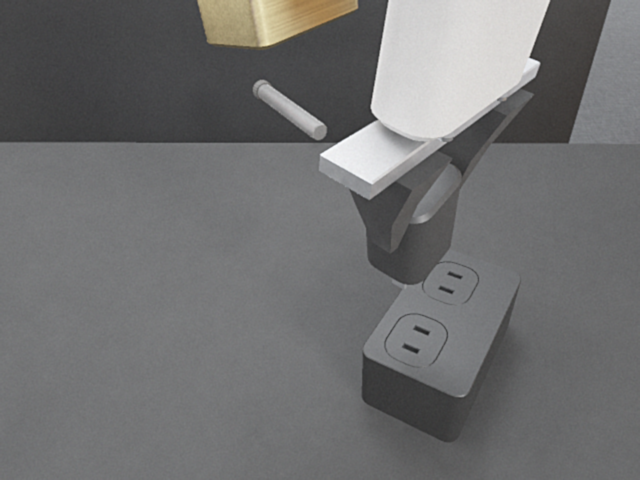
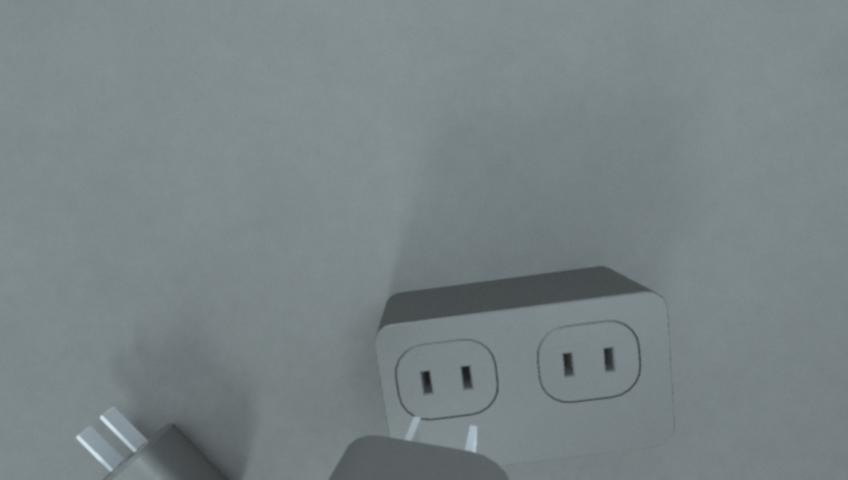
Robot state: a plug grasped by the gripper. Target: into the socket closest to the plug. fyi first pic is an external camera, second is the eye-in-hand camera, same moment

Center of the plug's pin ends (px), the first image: (407, 275)
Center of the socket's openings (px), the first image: (416, 339)
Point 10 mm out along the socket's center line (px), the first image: (418, 325)
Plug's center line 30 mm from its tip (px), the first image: (410, 233)
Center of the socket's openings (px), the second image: (446, 380)
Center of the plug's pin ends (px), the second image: (445, 432)
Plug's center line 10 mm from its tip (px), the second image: (435, 464)
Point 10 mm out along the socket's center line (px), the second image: (448, 396)
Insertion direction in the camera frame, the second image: [0.01, -0.15, 0.99]
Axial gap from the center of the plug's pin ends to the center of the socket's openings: 39.3 mm
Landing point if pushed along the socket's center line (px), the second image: (440, 359)
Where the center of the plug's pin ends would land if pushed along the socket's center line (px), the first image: (401, 335)
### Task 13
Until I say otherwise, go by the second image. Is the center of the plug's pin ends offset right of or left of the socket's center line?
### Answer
Left
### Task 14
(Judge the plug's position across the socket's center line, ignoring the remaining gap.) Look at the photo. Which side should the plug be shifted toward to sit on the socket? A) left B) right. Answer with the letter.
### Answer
B
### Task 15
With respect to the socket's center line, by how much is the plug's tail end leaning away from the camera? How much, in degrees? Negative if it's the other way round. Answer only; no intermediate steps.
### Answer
5
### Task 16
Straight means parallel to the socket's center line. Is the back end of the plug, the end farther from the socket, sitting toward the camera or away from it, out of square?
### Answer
Away from it
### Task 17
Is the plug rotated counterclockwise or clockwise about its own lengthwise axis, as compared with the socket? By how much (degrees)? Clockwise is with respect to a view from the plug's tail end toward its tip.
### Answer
Clockwise, 9°
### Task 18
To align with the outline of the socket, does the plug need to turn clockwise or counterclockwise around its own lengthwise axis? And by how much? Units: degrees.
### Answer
Counterclockwise, 9°
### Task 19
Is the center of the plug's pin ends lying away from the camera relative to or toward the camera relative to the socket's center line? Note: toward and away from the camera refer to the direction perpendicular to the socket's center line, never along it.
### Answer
Toward
